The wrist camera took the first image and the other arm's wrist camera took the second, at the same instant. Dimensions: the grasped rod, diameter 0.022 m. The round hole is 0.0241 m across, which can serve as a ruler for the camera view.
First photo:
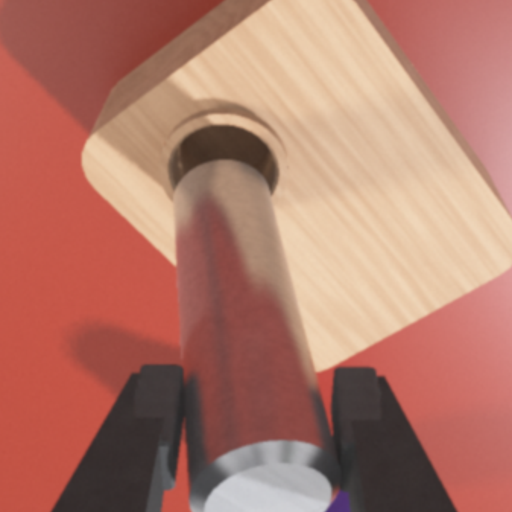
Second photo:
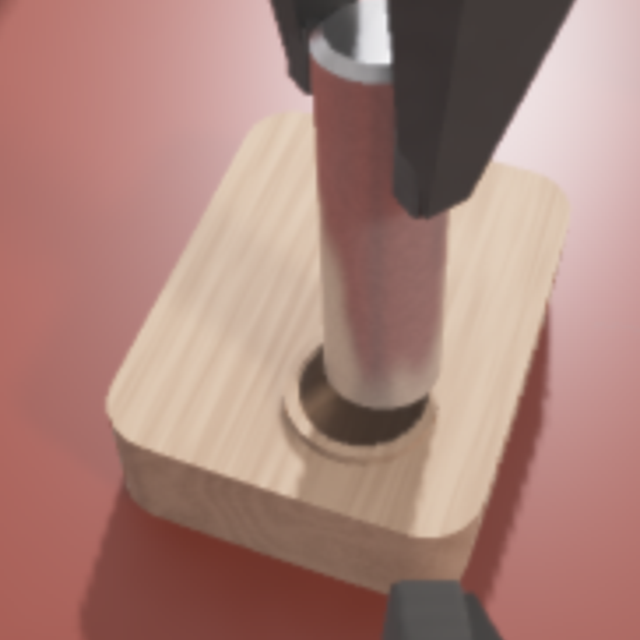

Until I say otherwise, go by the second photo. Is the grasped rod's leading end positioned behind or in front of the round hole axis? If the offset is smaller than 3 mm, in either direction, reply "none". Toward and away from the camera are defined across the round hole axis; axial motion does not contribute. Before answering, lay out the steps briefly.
The second photo: tip at (383, 370), round hole at (362, 388)
The first photo: tip at (221, 196), round hole at (223, 172)
Let g be the gap along the axis, d the offset away from the second photo's camera, and s the offset to the right in the second photo
s ≈ 3.6 mm
In the second photo it looks 3.6 mm out along the axis: 0.54 g + 0.84 d - 0.01 s = 3.6
In the first photo it looks 0.0 mm across the axis (right is positive): 0.86 d - 0.51 s = 0.0
Solving: g = 3.4 mm, d = 2.1 mm
Answer: none
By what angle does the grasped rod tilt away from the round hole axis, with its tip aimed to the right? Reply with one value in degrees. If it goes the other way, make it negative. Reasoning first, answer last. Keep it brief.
Tip at (383, 370)
50 mm back along its center line: (383, 159)
If it were straight, that would be at (397, 192)
The difference has a component of 16.0 px to the left
At about 6.31 px/mm, that's 16.0 / 6.31 = 2.5 mm
Its rear end leans asin(2.5 / 50) = 3° that way, so its tip points to the right
Answer: 3
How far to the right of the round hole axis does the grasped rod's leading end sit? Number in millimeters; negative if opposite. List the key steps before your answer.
Tip at (383, 370), round hole at (362, 388)
Gap along the axis ≈ 3.4 mm
Pushed straight in, it lands at (382, 380)
Its miss has a component of 19.3 px to the right
Scale that way ≈ 5.28 px/mm
Offset = 19.3 / 5.28 = 3.7 mm
Answer: 3.7
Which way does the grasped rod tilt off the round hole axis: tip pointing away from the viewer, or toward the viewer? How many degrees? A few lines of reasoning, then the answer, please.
If it were straight, the grasped rod would be seen about 34° from end-on
It's seen about 42° from end-on
Its rear end leans 42 - 34 = 8° away from the viewer, so its tip points toward the viewer
Answer: 8° toward
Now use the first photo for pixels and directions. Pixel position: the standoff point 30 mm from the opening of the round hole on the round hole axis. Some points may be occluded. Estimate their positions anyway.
(214, 252)
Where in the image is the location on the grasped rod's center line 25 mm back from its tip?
(232, 268)
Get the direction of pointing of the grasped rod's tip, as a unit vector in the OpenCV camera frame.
[-0.15, -0.52, 0.84]
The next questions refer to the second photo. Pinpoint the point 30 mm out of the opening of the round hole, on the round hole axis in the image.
(368, 292)
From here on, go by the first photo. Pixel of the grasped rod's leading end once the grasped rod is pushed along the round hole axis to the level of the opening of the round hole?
(222, 188)
